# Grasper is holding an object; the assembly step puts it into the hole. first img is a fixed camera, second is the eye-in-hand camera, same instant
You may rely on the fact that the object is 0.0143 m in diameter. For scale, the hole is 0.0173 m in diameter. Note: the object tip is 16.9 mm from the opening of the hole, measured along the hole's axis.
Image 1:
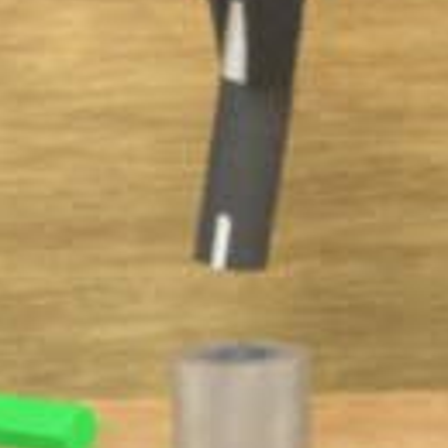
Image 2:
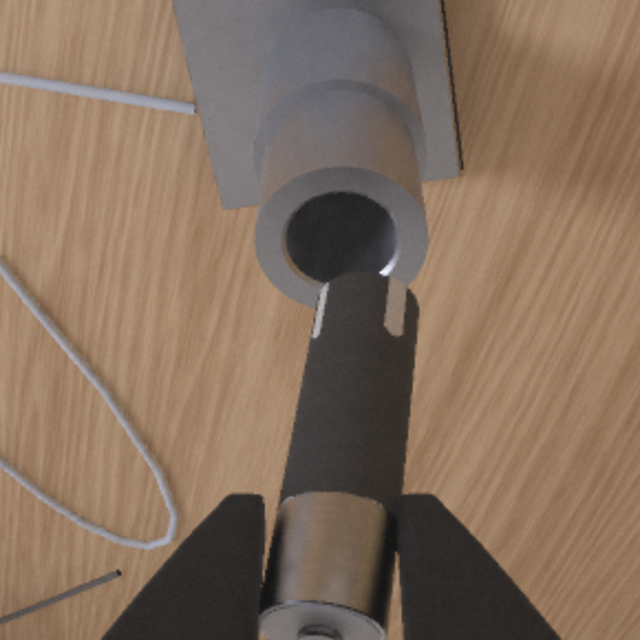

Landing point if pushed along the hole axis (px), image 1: x=232, y=349

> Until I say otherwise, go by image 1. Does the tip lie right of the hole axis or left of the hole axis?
Left
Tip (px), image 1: x=229, y=263

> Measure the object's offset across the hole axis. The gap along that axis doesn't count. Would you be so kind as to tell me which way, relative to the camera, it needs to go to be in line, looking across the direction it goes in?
Toward the camera

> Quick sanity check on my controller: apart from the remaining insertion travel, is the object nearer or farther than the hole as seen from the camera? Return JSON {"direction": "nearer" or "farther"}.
{"direction": "farther"}

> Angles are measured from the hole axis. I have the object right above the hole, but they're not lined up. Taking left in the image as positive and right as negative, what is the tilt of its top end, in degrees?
-10°

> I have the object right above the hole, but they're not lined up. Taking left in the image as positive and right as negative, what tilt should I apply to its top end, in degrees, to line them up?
10°
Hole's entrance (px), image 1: x=239, y=352
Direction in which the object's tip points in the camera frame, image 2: [0.13, -0.60, 0.79]

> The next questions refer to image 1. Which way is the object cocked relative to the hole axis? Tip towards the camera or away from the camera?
Away

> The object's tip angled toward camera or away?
away
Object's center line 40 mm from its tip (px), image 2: x=332, y=555
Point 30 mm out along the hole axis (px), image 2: x=343, y=370
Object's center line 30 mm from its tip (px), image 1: x=253, y=110
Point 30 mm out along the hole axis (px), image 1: x=234, y=197
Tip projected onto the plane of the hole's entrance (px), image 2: x=364, y=240
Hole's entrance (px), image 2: x=341, y=242
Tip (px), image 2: x=368, y=306

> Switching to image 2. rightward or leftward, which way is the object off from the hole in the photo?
rightward

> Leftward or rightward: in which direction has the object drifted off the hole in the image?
Rightward
